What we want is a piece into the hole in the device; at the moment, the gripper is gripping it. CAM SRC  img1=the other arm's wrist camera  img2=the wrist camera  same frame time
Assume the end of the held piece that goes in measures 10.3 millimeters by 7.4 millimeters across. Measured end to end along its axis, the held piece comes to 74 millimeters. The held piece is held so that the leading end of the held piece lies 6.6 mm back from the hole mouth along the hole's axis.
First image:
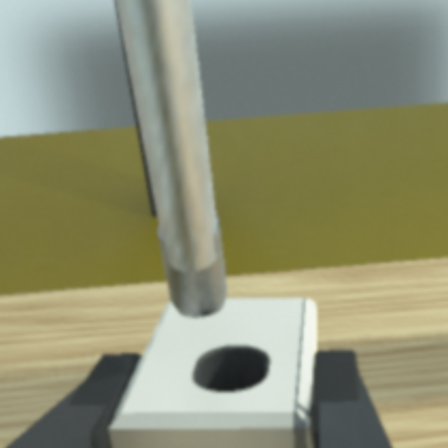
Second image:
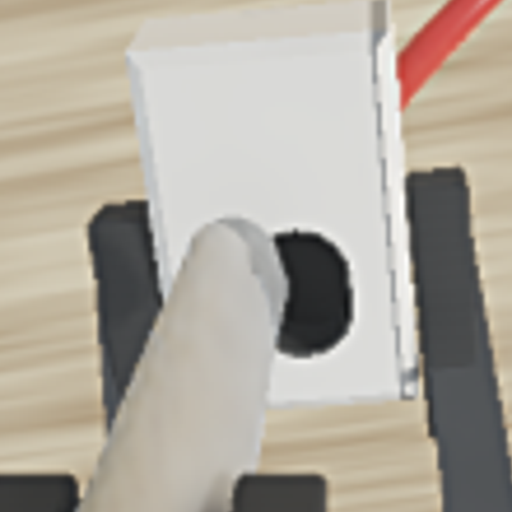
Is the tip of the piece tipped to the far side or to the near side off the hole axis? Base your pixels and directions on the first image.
far side
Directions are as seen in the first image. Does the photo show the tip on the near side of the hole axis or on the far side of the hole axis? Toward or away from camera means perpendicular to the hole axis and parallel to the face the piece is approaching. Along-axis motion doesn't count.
far side
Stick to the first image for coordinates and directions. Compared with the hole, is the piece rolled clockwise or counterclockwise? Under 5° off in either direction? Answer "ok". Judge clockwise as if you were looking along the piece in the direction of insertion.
counterclockwise
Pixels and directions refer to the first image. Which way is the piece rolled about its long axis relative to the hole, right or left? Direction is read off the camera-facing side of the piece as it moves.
right
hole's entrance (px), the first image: (231, 367)
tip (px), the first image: (200, 302)
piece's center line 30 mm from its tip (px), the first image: (162, 56)
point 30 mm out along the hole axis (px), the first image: (210, 125)
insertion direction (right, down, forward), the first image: [0.02, 0.86, 0.50]
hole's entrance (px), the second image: (300, 294)
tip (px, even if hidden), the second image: (241, 263)
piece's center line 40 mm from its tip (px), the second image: (180, 493)
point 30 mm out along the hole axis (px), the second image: (282, 430)
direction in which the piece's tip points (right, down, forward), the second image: [0.03, -0.51, 0.86]
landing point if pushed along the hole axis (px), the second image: (247, 240)
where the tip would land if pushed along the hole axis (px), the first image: (205, 347)
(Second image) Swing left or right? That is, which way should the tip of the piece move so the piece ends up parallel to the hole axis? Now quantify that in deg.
left, 1°
